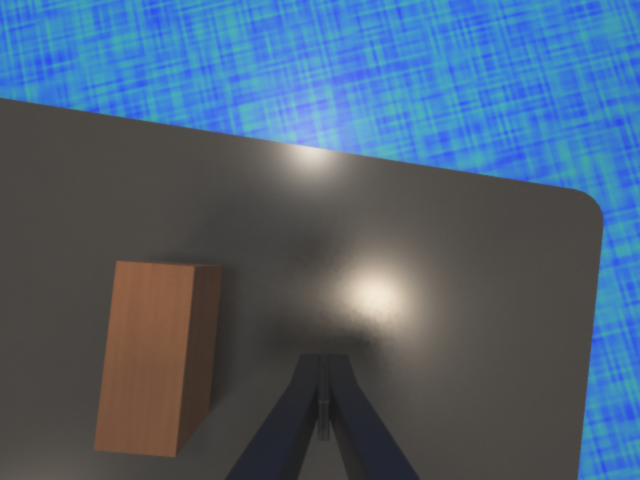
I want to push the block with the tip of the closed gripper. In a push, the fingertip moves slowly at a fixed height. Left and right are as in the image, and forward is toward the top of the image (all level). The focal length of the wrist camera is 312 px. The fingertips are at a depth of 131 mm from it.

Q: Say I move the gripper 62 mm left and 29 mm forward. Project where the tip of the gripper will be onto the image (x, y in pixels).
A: (180, 299)

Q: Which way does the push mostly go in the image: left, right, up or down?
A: left

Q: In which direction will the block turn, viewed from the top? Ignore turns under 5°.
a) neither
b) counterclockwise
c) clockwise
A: b
